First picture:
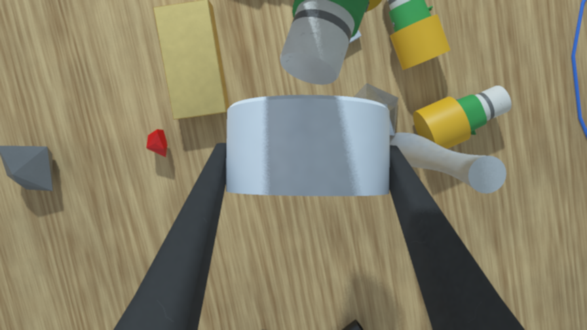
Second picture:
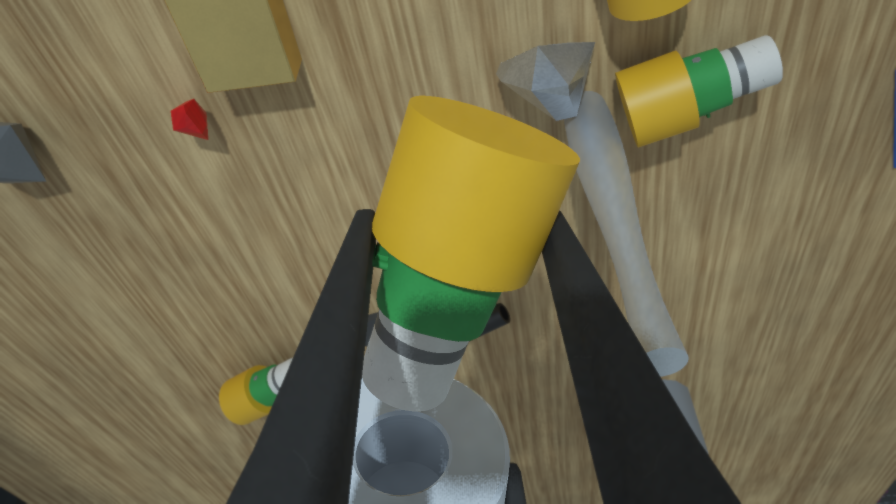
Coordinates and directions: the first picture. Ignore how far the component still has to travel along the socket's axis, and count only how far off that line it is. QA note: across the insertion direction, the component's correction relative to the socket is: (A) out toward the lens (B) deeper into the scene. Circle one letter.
A
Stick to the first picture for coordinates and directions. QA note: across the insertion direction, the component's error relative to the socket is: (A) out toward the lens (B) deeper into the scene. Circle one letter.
B
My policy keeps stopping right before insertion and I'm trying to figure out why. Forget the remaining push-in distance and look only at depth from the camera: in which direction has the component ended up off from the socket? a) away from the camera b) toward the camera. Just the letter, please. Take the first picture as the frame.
a
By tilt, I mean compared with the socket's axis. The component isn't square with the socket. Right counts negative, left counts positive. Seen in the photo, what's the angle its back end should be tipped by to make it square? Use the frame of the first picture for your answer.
17°
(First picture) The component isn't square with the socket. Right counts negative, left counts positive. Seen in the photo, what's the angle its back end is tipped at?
-17°
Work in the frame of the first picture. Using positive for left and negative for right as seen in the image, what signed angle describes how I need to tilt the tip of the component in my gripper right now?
-17°
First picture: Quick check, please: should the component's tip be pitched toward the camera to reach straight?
No
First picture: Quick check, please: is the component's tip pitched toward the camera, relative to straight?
Yes
